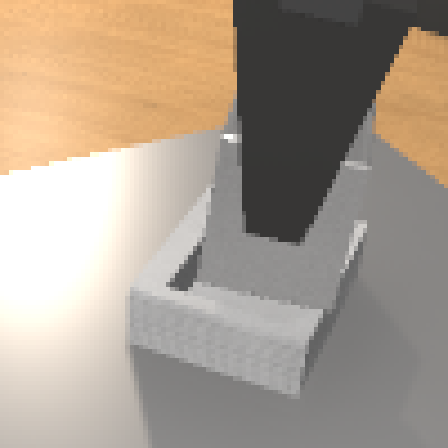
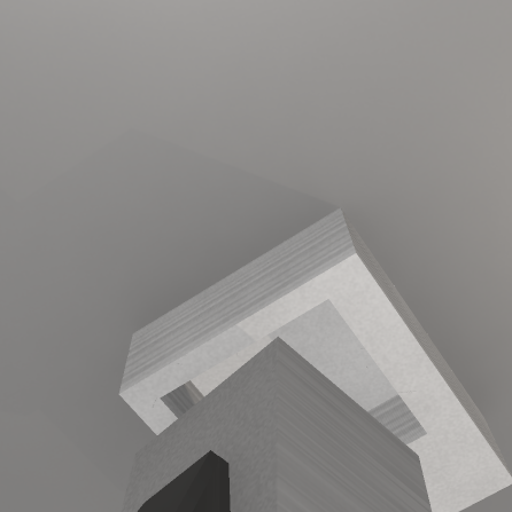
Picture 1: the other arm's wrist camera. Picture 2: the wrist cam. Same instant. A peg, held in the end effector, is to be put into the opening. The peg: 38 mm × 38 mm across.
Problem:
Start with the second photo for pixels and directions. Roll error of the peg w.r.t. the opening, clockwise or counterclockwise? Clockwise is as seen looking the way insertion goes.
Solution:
counterclockwise
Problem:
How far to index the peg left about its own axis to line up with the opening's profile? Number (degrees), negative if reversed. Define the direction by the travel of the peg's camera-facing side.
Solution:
-11.6
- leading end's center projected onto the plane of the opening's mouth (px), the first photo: (270, 273)
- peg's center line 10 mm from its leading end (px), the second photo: (276, 492)
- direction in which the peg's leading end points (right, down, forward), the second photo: [0.00, -0.38, 0.93]
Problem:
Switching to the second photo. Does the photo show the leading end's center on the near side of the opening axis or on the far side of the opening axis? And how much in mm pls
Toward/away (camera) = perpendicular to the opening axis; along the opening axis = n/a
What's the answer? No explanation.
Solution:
3.2 mm to the far side
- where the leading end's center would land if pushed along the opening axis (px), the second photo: (275, 431)
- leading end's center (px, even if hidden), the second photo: (277, 450)
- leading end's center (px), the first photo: (272, 259)
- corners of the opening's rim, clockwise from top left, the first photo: (215, 220), (332, 254), (293, 325), (165, 286)
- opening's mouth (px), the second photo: (296, 416)
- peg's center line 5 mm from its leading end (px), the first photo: (275, 245)
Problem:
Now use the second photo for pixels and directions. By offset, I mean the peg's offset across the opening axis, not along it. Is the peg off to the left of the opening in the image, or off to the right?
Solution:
It's off to the left.
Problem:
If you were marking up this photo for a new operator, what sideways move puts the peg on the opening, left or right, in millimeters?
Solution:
Right, 4.4 mm
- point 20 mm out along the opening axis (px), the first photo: (259, 212)
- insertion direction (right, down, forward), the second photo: [-0.06, -0.35, 0.93]
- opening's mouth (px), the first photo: (252, 269)
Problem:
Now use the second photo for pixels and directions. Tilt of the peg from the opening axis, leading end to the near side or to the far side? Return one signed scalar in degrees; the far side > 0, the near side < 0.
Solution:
-1.1
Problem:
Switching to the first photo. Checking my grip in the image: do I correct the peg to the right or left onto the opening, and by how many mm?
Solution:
Left, 5.4 mm
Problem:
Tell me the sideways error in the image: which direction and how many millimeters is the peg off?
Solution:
Right, 5.4 mm
